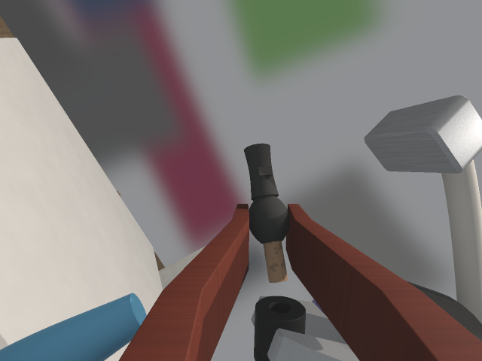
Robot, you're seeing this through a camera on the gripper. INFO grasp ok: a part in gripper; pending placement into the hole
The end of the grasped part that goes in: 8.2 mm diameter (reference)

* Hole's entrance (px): (280, 307)
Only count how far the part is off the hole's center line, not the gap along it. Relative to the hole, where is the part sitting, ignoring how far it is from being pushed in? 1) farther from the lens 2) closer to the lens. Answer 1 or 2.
2
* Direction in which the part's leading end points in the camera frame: [0.14, 0.96, -0.25]
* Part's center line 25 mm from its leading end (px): (269, 223)
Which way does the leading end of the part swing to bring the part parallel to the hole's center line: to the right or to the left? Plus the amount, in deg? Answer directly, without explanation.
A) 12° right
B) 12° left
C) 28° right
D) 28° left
B
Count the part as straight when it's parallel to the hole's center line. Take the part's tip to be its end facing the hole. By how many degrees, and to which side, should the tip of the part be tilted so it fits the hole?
12° to the left
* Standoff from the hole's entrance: 1.4 cm
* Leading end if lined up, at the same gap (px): (281, 277)
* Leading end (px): (278, 281)
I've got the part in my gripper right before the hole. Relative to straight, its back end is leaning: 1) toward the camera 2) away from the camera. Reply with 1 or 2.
2
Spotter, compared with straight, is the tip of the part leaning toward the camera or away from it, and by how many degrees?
Toward the camera, 17°
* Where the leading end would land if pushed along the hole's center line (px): (277, 312)
